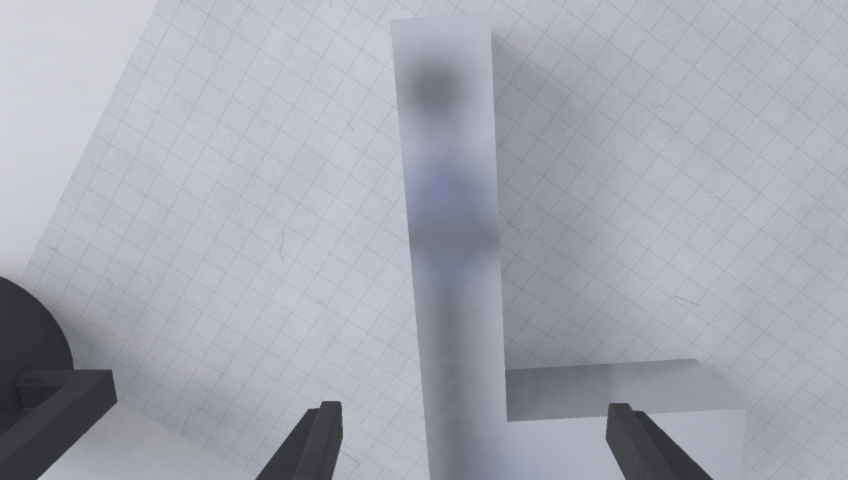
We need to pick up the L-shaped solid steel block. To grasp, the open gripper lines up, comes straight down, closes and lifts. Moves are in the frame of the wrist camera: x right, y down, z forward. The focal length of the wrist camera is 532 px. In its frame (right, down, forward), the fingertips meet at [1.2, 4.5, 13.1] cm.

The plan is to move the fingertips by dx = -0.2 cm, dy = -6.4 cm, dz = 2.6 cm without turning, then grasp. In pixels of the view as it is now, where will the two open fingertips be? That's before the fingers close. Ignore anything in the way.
[349, 173] and [570, 173]

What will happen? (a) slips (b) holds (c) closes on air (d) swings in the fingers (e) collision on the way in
d
